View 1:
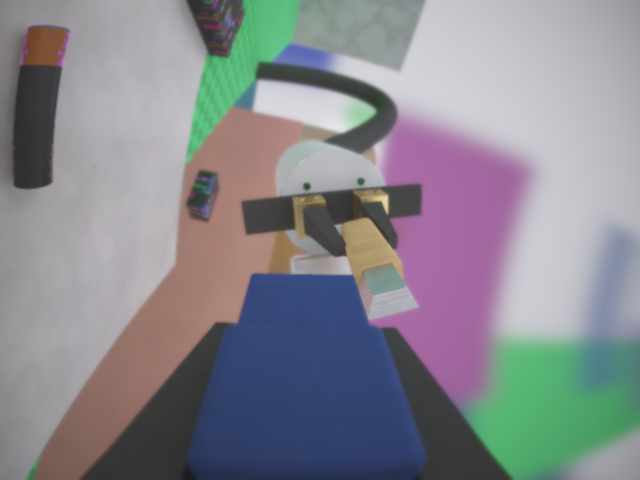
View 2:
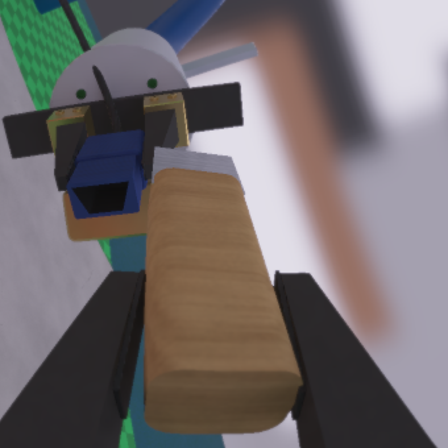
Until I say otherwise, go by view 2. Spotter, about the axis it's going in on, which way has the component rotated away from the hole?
Clockwise
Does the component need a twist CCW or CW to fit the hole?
It needs a 16° twist CCW.
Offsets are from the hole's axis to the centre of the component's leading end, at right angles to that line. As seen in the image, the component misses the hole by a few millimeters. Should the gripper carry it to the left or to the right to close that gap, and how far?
To the left, 22.0 mm
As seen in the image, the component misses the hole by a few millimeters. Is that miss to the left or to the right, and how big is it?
To the right, 22.0 mm
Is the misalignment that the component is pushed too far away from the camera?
No
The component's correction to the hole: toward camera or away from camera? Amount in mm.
Away from camera, 23.9 mm.
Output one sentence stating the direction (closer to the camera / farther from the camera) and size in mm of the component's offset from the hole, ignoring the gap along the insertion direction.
The component is 23.9 mm closer to the camera.
